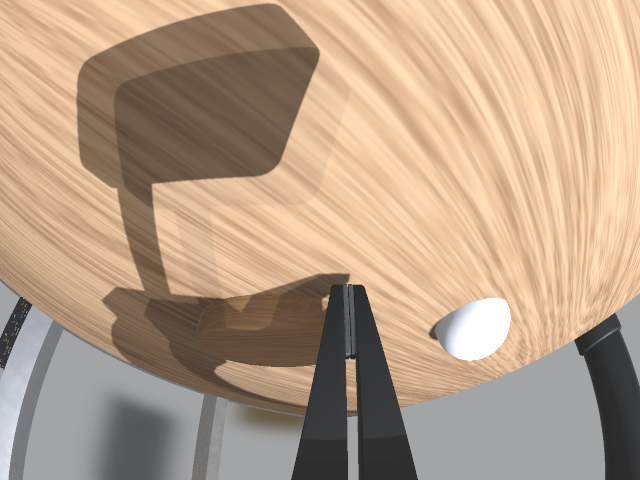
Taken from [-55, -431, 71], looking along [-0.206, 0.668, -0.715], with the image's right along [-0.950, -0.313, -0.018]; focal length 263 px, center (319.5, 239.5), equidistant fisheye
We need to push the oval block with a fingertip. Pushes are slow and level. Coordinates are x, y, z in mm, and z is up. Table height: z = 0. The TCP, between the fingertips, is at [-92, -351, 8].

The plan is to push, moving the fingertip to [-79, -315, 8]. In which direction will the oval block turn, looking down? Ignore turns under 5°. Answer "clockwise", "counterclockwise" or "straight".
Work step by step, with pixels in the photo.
The push goes from [347, 287] to [295, 320].
In the photo, it goes mostly left.
The center of mass is at [269, 336].
The push's line passes through the center of mass.
Pushing left, through the center of mass, slides it with almost no turn.
Answer: straight

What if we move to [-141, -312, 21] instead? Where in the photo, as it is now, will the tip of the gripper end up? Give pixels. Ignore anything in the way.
[401, 356]

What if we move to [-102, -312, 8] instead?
[337, 330]

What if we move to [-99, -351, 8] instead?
[362, 290]
